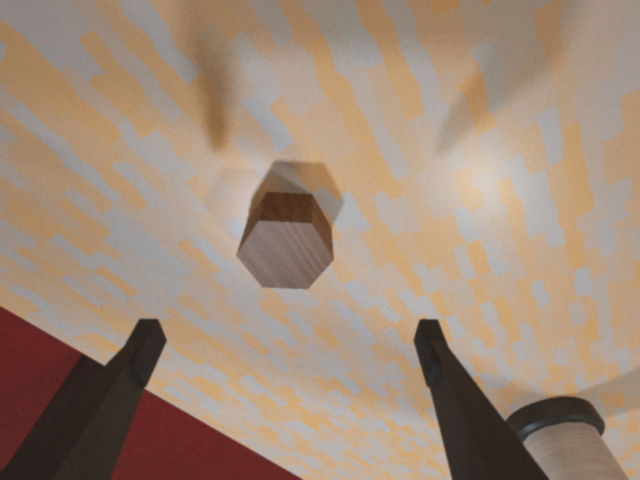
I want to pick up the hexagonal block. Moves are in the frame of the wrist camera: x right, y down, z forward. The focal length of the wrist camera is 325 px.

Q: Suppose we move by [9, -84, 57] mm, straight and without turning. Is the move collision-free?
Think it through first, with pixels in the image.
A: Path of the gripper's tip: [290, 329] to [314, 159]
Height above the table: 84 mm to -11 mm
After 90 mm, a finger hits the table at [216, 162].
Answer: No
